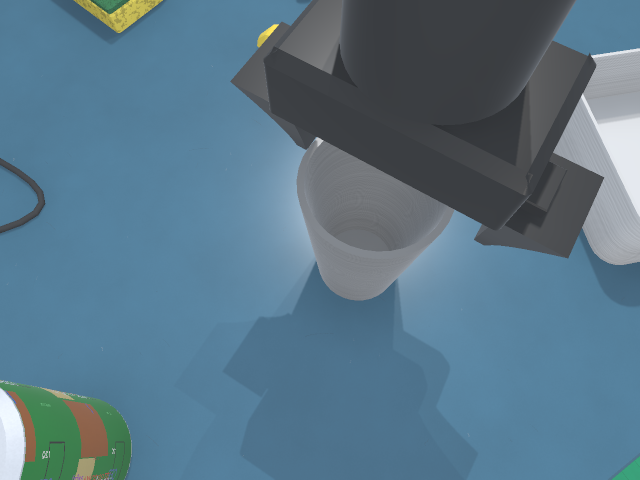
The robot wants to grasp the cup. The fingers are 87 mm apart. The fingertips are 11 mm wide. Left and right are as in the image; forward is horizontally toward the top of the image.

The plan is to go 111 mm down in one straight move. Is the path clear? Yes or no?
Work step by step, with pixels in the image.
Path of the gripper's tip: (392, 185) to (367, 264)
Height above the table: 114 mm to 3 mm
After 3 mm, a finger hits the cup at (311, 147).
Answer: No
